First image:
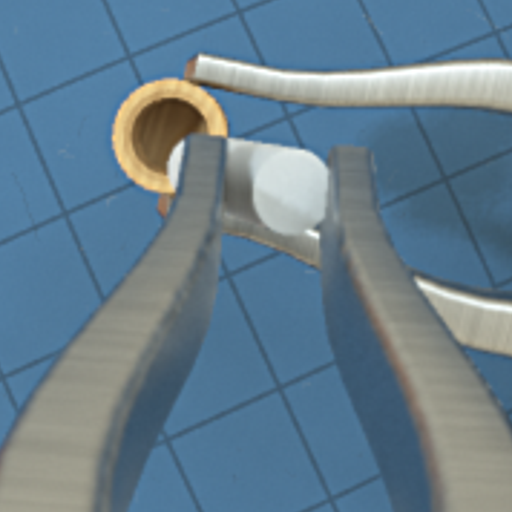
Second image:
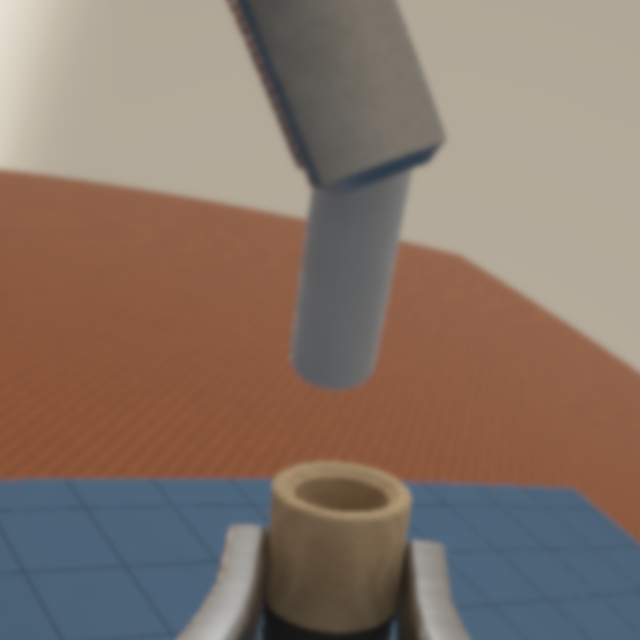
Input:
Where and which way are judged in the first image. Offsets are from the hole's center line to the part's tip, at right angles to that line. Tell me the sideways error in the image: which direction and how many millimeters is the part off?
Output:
Right, 6.3 mm
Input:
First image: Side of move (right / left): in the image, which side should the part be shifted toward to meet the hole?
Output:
Left
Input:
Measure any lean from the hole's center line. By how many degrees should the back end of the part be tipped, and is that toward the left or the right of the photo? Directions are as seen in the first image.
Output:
20°, toward the left.
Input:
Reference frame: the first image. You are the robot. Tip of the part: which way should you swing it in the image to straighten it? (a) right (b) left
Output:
a
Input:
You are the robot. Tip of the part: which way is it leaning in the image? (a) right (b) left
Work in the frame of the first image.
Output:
b
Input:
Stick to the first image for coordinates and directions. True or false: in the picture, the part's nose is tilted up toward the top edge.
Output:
True
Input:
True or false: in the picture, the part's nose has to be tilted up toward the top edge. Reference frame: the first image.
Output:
False
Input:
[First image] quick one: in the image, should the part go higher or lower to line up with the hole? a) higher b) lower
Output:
a
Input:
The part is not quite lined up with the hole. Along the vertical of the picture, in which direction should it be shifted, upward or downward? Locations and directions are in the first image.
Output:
Upward
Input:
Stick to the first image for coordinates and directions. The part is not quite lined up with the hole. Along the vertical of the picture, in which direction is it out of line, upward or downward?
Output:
Downward
